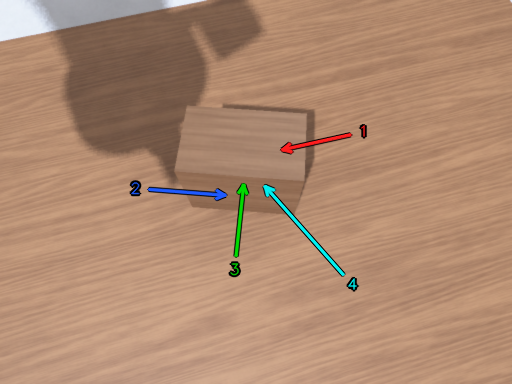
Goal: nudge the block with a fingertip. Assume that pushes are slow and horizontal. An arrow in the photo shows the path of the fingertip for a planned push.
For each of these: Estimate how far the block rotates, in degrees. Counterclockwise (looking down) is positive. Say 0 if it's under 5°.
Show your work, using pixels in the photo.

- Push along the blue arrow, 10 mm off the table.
Center of mass: [244, 164]
Path: [149, 189] to [224, 195]
Looking along the push, its line passes 13 mm right of the center of mass.
Pushing on the right turns it counterclockwise.
Answer: 21
